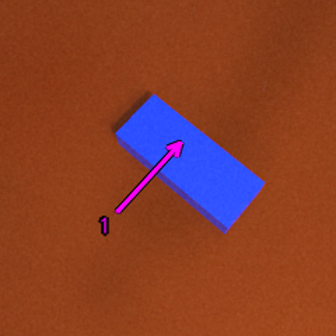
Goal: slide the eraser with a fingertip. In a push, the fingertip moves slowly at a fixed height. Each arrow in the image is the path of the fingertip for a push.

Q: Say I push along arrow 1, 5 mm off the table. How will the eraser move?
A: It slides, and turns clockwise by about 35° (seen from above).
